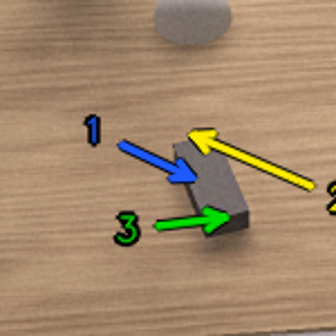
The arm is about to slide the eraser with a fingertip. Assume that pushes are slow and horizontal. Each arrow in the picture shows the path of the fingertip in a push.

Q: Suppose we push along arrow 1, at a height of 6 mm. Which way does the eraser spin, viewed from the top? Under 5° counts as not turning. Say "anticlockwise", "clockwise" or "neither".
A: clockwise
